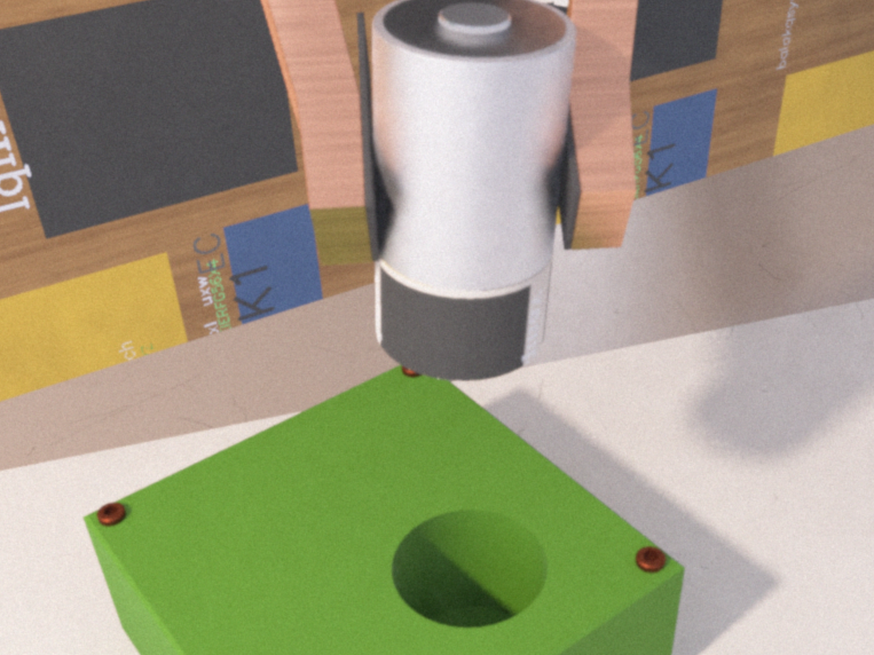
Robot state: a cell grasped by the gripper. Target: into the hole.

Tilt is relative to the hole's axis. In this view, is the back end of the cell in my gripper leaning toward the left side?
No
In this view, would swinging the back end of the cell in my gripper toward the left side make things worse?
No
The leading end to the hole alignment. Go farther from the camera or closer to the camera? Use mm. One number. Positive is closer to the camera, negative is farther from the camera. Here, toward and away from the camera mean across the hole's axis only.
9
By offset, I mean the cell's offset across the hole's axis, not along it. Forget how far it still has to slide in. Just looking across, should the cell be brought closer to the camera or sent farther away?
closer
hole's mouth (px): (469, 565)
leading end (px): (460, 330)
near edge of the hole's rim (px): (471, 627)
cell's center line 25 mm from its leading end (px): (465, 219)
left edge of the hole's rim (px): (391, 568)
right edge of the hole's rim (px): (547, 562)
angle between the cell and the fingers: 63°
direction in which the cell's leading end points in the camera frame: [-0.04, 0.78, 0.62]
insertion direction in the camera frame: [0.03, 0.78, 0.63]
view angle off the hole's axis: 42°
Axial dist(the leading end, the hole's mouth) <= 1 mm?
no
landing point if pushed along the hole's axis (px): (467, 536)
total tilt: 4°
